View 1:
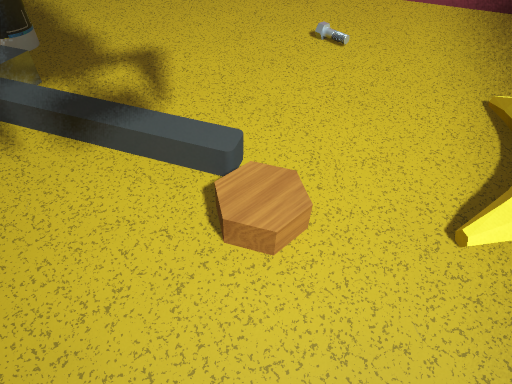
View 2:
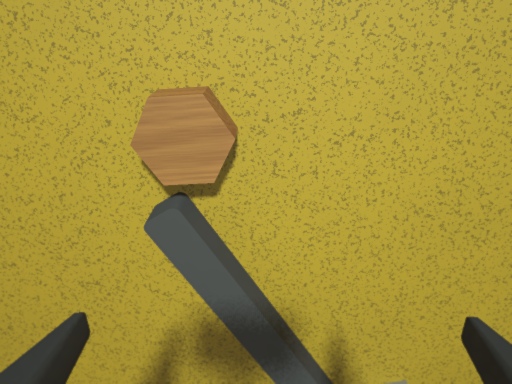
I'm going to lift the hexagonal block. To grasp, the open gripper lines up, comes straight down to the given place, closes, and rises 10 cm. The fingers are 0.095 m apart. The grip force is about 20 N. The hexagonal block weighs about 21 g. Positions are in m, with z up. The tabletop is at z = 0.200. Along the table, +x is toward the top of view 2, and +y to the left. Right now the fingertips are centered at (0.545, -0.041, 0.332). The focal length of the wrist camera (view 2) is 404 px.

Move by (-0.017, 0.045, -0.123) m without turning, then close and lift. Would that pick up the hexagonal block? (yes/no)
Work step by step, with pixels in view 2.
Open fingertips: (104, 183) and (276, 182)
Their height above the table: 0.009 m
Way in: clear.
The fingers overlap it by 0.010 m from their tips.
They only catch its edge, so the first finger pushes it aside.
Answer: no

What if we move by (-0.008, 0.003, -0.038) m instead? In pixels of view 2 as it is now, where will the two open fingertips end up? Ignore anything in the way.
(128, 260) and (401, 261)

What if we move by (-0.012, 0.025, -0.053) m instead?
(85, 246) and (329, 247)

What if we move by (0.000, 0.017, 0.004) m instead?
(16, 332) and (400, 337)

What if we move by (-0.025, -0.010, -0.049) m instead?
(175, 282) and (420, 284)

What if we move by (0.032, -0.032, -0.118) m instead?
(241, 97) and (440, 95)

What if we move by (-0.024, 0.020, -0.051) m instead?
(102, 274) and (341, 276)

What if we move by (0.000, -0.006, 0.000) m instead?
(111, 323) and (488, 327)
